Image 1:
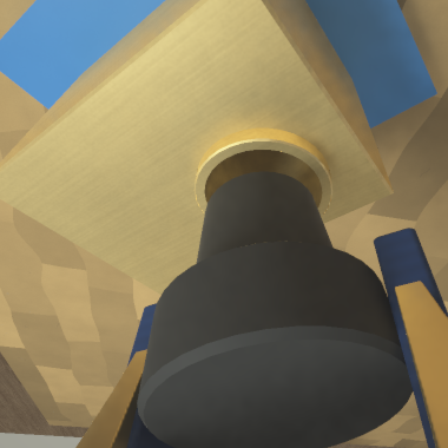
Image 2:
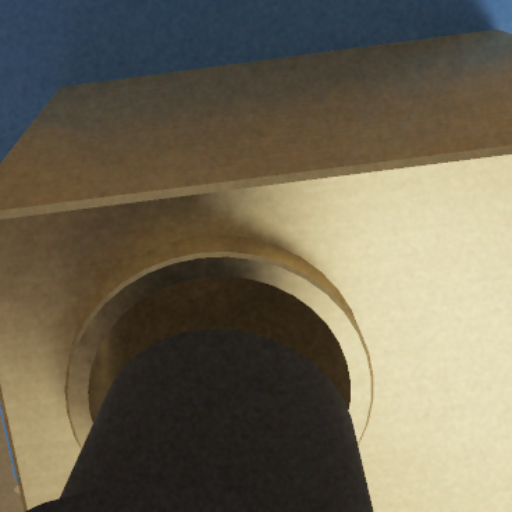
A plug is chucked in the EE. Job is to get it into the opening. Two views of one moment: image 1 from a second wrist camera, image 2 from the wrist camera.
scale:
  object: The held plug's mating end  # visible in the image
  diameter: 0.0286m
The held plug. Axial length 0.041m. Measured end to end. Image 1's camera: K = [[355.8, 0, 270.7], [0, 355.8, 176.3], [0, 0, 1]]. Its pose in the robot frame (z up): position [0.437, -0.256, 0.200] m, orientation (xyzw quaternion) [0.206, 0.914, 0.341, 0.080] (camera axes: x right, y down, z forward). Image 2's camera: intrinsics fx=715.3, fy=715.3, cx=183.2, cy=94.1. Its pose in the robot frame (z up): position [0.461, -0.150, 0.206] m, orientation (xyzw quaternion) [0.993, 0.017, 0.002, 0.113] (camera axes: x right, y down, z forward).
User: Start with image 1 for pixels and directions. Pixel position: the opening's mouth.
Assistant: (263, 196)
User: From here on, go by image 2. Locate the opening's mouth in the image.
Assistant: (219, 396)
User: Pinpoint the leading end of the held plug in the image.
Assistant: (225, 442)
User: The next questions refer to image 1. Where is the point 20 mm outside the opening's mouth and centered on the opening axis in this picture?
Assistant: (261, 263)
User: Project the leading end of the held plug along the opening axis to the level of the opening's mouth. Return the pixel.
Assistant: (262, 196)
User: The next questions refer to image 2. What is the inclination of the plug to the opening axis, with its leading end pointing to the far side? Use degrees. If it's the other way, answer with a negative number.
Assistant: -1
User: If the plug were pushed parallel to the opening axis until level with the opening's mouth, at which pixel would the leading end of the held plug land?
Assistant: (221, 398)
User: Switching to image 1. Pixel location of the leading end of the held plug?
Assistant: (261, 216)
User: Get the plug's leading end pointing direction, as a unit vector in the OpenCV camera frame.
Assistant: [-0.09, -0.59, 0.80]
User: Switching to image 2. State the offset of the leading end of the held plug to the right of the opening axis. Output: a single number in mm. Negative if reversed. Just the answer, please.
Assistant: 0.2
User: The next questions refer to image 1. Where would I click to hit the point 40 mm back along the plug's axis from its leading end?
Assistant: (280, 402)
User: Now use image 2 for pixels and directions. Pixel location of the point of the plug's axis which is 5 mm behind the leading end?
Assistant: (221, 479)
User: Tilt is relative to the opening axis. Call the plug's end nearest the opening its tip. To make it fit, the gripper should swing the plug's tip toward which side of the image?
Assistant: Left
